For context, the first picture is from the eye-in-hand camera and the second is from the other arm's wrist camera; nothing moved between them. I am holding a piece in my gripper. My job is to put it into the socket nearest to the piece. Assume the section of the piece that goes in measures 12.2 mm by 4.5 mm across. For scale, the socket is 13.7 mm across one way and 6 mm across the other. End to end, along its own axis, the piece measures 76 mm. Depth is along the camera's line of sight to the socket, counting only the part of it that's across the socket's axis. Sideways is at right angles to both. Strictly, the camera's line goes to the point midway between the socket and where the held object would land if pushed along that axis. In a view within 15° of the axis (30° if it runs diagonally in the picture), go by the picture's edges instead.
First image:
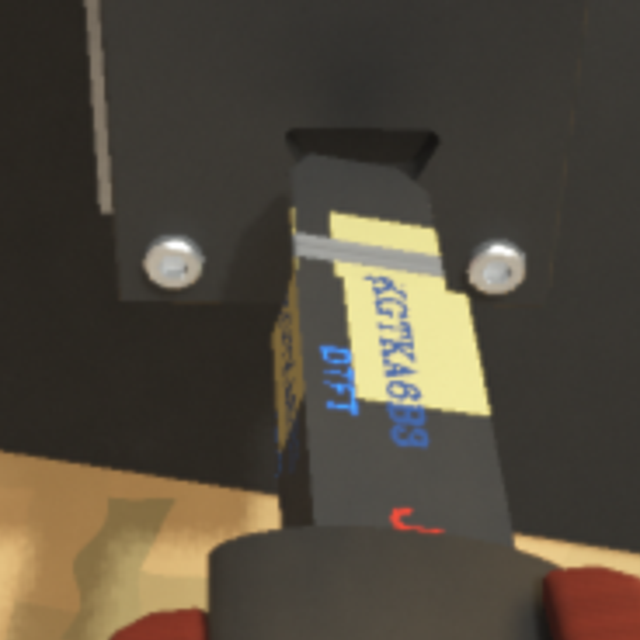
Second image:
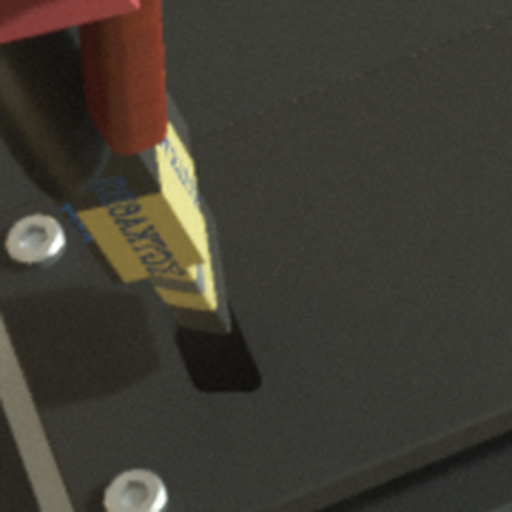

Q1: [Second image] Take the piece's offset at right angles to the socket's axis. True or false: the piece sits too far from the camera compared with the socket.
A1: True
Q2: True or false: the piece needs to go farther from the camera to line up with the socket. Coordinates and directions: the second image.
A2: False
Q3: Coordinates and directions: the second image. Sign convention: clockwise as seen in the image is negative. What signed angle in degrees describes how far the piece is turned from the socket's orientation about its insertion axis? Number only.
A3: -13.3
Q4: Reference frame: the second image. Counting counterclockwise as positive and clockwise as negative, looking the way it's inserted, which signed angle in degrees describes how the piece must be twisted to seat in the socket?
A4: 13.3°
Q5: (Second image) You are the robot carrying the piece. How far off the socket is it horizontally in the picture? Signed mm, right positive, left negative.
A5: +1.3 mm
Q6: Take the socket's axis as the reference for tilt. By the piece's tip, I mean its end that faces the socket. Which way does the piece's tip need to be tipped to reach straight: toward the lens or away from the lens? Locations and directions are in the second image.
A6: Toward the lens, by 3.7°.
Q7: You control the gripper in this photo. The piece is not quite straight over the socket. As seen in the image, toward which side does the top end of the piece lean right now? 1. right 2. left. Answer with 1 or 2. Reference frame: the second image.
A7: 2
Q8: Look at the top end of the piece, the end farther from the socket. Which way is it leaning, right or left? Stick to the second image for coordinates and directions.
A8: Left
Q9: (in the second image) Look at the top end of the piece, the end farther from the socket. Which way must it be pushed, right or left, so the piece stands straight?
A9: Right
